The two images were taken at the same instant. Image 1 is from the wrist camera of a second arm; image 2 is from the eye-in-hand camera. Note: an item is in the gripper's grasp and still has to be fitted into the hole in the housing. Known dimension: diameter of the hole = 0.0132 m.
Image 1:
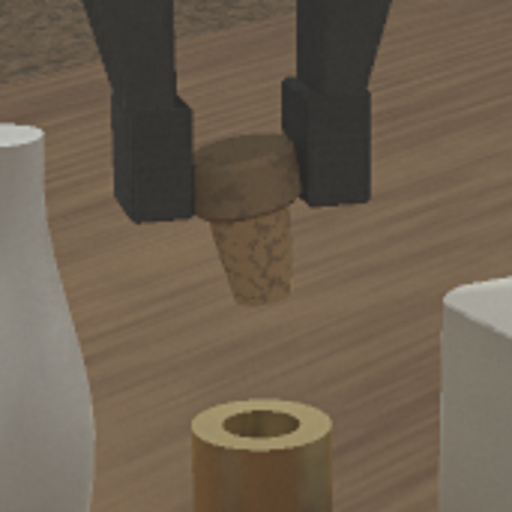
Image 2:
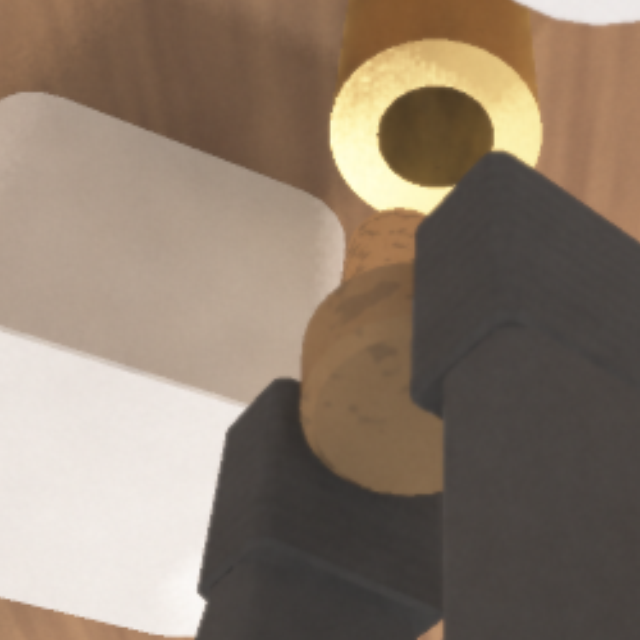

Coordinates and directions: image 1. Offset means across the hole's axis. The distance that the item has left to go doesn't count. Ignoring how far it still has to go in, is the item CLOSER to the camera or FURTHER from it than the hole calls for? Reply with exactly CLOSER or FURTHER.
CLOSER
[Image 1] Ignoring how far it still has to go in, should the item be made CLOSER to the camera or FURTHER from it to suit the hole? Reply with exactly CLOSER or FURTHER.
FURTHER
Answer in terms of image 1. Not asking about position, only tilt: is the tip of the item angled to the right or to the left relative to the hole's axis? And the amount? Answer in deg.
right, 9.1 deg
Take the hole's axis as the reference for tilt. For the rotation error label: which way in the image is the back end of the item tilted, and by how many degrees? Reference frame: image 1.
Left, 9.1°
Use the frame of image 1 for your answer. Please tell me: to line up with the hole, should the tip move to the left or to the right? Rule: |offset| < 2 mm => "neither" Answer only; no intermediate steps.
neither
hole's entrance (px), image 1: (261, 424)
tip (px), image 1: (263, 295)
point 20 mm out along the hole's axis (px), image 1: (259, 311)
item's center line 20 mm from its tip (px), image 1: (242, 178)
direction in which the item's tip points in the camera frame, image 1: [0.23, 0.89, 0.39]
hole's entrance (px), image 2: (435, 138)
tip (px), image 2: (398, 253)
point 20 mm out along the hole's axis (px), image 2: (433, 250)
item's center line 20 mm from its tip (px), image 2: (413, 380)
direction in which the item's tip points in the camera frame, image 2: [-0.09, -0.62, 0.78]
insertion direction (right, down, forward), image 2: [0.00, -0.72, 0.69]
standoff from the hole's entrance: 24.1 mm
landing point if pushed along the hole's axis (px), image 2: (406, 116)
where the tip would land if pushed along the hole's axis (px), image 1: (265, 433)
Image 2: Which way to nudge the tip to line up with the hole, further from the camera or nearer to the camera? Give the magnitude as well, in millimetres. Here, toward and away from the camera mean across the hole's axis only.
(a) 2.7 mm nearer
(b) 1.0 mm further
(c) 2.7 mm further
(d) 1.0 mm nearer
c
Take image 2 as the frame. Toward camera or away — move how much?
2.7 mm away from the camera.
